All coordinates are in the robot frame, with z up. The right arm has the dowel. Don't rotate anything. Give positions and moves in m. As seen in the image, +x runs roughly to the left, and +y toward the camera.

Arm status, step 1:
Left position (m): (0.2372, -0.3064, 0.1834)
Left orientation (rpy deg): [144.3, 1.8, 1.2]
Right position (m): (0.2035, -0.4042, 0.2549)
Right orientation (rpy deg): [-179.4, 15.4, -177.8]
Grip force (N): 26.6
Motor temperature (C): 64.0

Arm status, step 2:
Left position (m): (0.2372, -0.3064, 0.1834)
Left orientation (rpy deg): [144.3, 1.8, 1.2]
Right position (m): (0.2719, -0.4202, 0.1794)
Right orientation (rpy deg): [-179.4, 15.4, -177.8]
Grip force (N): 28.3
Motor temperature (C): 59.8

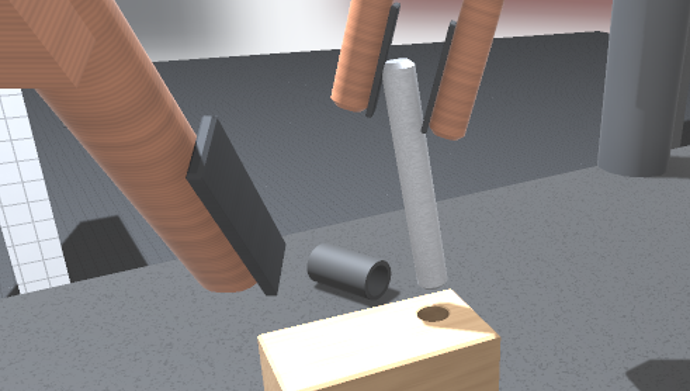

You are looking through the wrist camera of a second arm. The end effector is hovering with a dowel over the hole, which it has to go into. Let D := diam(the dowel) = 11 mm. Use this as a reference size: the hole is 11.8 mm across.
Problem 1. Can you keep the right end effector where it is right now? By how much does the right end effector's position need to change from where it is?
(0.0000, 0.0000, 0.0000)
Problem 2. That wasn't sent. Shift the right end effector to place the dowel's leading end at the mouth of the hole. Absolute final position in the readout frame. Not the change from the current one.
(0.2717, -0.4165, 0.1697)
